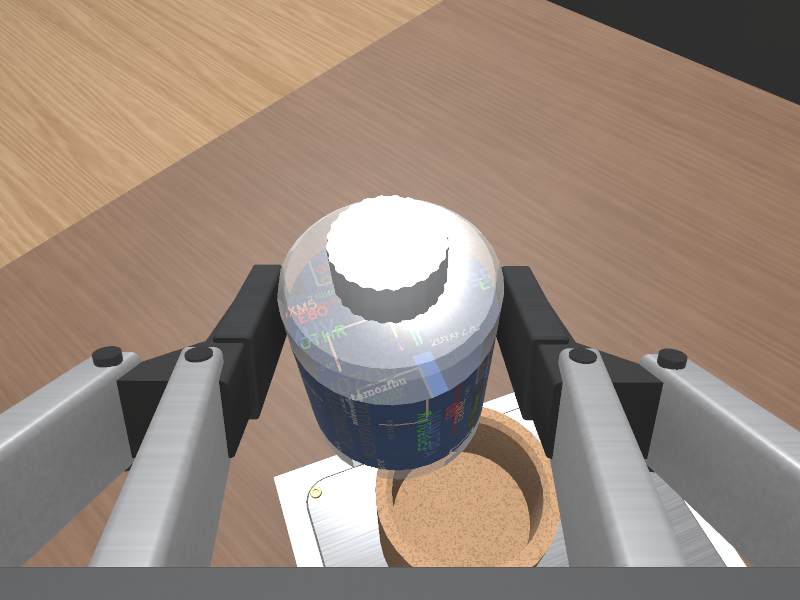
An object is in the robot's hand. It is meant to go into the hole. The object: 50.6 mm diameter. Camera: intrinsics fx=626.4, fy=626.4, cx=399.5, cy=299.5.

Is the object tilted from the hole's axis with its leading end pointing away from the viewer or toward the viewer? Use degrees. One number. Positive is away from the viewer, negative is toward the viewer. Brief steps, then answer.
If it were straight, the object would be seen about 27° from end-on
It's seen about 25° from end-on
Its back end leans 27 - 25 = 2° toward the viewer, so its leading end points away from the viewer
Answer: 2

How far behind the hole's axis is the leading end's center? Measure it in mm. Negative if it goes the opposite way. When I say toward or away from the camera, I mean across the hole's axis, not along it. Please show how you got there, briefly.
Leading end at [398, 399], hole at [467, 488]
Gap along the axis ≈ 45.0 mm
Pushed straight in, it lands at [399, 457]
Its miss has a component of 22.3 px away from the viewer
Scale that way ≈ 2.7 px/mm
Offset = 22.3 / 2.7 = 8.3 mm
Answer: 8.3

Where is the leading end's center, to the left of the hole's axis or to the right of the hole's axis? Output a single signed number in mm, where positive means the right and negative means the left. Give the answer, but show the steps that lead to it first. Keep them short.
Leading end at [398, 399], hole at [467, 488]
Gap along the axis ≈ 45.0 mm
Pushed straight in, it lands at [399, 457]
Its miss has a component of 71.2 px to the left
Scale that way ≈ 2.81 px/mm
Offset = 71.2 / 2.81 = 25.3 mm
Answer: -25.3

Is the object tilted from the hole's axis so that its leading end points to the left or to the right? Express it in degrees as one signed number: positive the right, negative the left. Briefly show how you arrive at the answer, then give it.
Leading end at [398, 399]
50 mm back along its center line: [392, 309]
If it were straight, that would be at [397, 302]
The difference has a component of 3.8 px to the left
At about 4.16 px/mm, that's 3.8 / 4.16 = 0.9 mm
Its back end leans asin(0.9 / 50) = 1° that way, so its leading end points to the right
Answer: 1

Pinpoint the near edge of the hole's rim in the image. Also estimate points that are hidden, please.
[462, 568]

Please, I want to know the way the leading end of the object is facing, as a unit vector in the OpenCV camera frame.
[0.03, 0.56, 0.83]
